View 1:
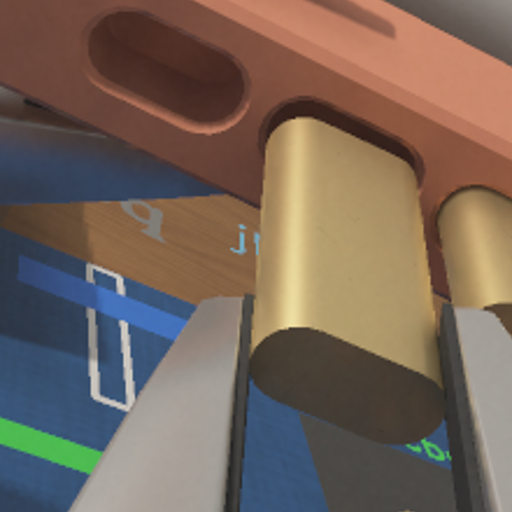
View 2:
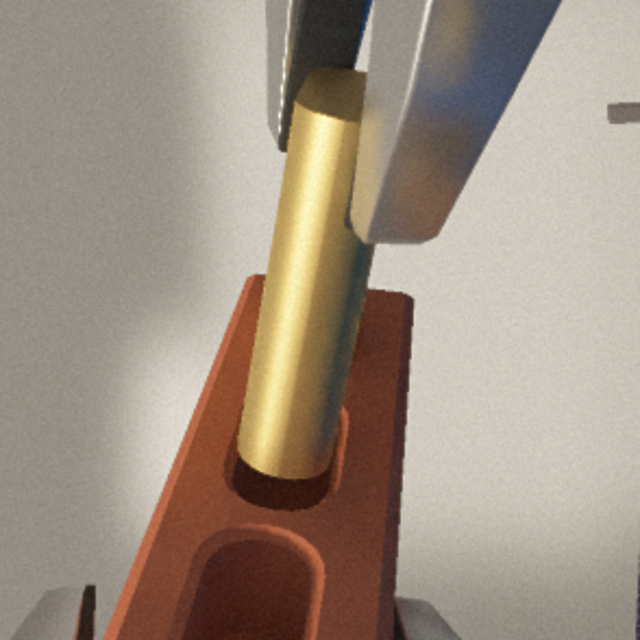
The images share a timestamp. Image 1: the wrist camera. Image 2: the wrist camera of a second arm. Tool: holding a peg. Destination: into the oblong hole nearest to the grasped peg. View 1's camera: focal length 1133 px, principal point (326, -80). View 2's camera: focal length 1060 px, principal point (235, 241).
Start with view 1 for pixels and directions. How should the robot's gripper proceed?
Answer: Swing the peg's rear end 6 degrees to the near side, pivoting on its tip. Then guide it straight in.
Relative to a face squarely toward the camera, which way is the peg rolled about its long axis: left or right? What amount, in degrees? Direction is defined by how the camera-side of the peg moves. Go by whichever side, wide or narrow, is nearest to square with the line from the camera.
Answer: 30 degrees right
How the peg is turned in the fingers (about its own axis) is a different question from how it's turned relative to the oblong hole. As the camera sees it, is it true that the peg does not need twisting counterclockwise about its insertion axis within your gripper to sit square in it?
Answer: No
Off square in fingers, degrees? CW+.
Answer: +25°
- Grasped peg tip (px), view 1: (342, 168)
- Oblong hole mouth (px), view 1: (342, 158)
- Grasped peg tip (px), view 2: (290, 423)
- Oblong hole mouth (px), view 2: (288, 443)
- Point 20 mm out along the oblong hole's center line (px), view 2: (303, 270)
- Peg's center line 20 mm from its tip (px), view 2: (324, 246)
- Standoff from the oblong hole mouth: 2.4 mm
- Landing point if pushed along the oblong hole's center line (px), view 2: (289, 443)
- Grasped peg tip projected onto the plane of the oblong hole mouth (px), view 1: (341, 158)
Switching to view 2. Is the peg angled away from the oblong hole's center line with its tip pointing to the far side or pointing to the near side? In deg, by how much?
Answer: 2 degrees to the near side
